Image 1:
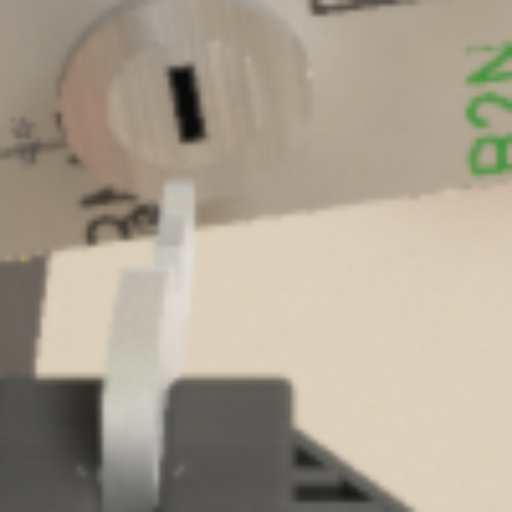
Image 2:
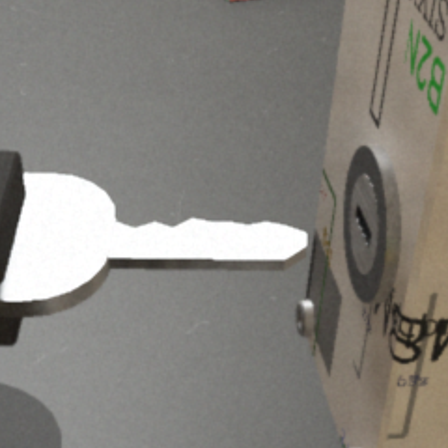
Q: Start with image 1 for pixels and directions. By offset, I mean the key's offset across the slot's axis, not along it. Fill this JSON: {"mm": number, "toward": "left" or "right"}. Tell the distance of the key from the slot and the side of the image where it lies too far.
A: {"mm": 1.2, "toward": "left"}
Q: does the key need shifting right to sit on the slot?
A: yes
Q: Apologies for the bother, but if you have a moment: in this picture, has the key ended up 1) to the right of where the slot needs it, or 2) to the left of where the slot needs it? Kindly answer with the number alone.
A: 2
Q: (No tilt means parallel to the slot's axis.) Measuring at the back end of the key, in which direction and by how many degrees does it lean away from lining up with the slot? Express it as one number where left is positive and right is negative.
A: +6°
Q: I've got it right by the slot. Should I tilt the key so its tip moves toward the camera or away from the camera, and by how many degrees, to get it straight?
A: Tip toward the camera, 10°
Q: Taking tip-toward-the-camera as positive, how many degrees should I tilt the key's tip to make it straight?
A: 10 degrees
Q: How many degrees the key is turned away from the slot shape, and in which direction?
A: 7° clockwise
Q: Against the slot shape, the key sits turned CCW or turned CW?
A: CW
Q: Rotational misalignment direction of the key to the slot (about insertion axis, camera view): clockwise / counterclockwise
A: clockwise
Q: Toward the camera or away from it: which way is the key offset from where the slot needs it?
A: Away
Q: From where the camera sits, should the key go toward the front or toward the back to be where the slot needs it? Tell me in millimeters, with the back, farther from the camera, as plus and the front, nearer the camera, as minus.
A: -3.0 mm
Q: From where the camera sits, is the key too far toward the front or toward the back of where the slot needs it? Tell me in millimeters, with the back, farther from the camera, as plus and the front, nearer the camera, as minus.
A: +3.0 mm
